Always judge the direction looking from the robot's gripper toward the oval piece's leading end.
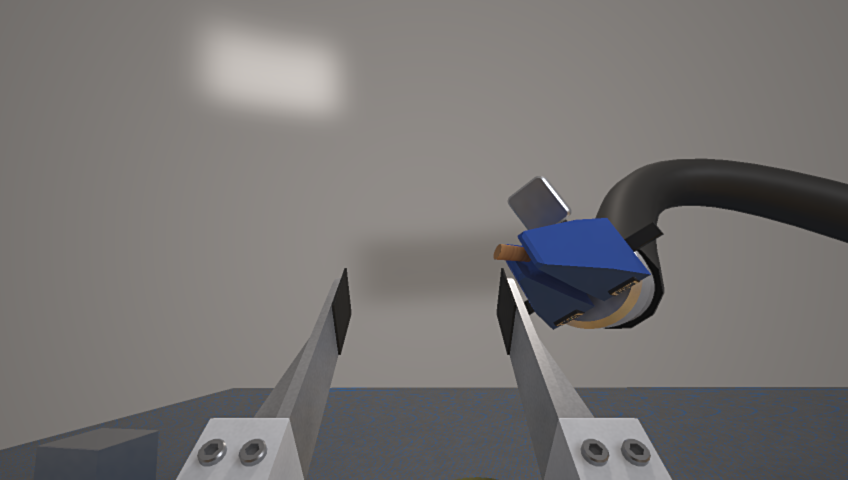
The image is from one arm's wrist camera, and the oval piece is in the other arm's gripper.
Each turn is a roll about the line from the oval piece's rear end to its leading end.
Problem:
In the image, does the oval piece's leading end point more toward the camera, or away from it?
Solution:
toward
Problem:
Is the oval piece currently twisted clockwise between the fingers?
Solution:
yes
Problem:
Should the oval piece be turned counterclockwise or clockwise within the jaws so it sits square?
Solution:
counterclockwise
